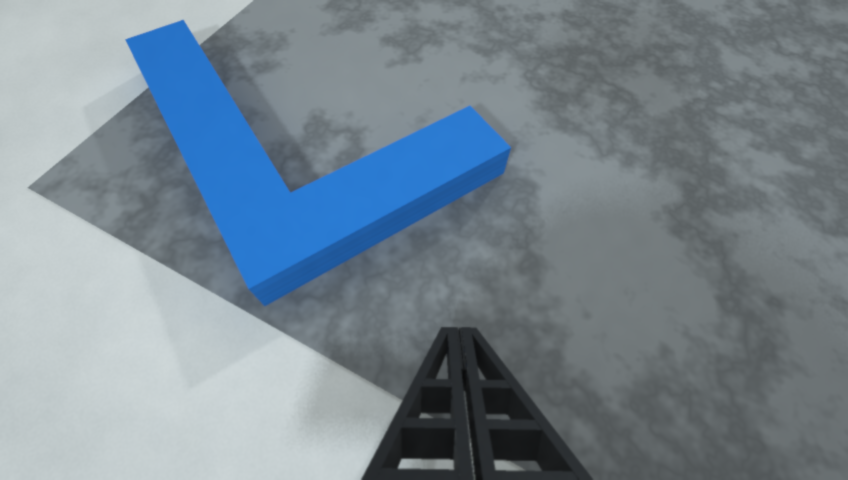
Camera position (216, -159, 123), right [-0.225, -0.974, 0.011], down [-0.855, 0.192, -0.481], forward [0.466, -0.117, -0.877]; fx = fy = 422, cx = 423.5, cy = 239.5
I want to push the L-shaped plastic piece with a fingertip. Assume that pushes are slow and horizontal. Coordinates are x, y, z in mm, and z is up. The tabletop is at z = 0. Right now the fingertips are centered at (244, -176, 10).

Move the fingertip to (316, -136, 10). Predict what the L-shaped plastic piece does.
It slides along with almost no turn.

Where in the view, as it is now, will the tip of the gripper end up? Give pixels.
(288, 160)
